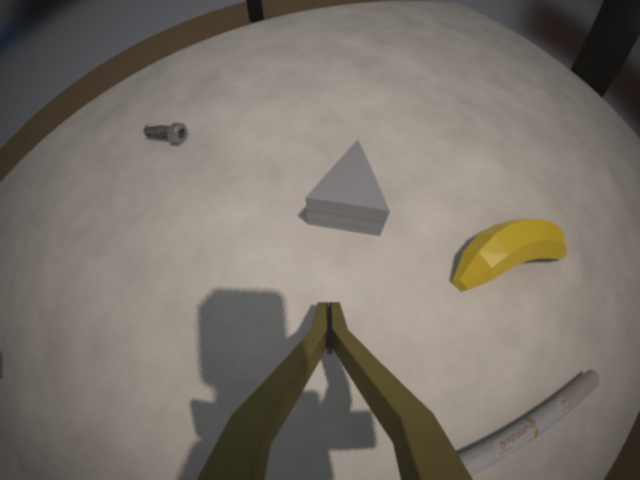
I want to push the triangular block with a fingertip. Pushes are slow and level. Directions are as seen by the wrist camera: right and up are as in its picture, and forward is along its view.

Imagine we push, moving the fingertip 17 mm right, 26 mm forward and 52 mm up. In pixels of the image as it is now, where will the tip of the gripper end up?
(357, 211)

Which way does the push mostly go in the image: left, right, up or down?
up

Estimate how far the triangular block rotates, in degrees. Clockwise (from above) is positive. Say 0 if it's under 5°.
-12

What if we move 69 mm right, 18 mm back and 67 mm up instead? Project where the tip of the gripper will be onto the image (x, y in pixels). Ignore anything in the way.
(471, 173)

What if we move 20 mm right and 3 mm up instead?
(368, 305)

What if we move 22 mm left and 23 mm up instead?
(283, 264)

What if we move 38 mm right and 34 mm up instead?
(404, 242)
